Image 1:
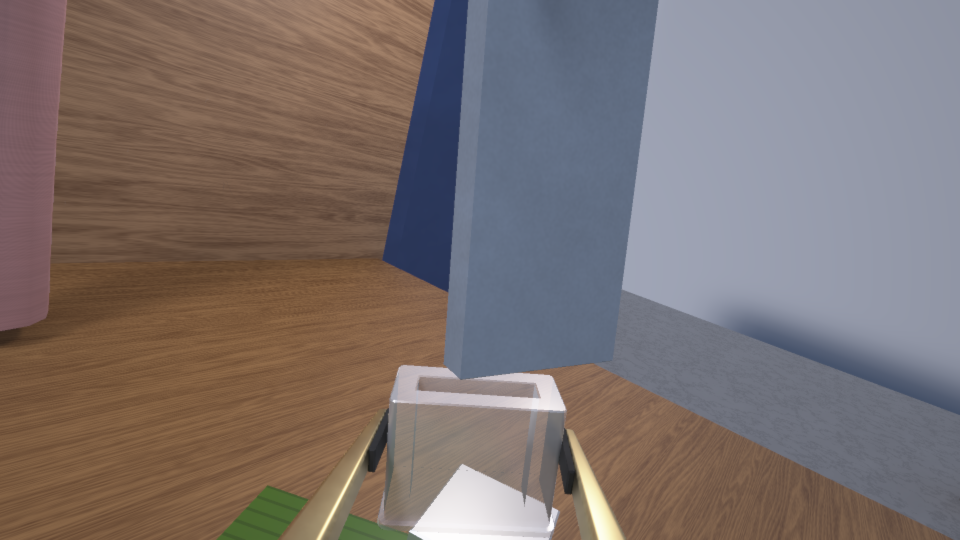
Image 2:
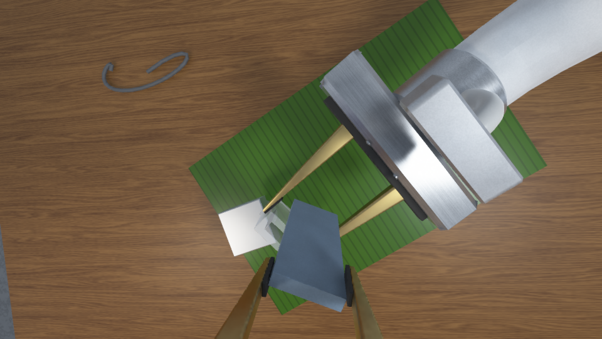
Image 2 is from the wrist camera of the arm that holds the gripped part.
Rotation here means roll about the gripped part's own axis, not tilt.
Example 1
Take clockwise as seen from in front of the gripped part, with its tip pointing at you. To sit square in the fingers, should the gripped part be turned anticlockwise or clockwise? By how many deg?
clockwise, 16°
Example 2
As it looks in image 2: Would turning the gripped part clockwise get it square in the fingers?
no
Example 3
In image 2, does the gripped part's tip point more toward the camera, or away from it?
away
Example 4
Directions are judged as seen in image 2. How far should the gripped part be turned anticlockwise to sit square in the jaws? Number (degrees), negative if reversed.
16
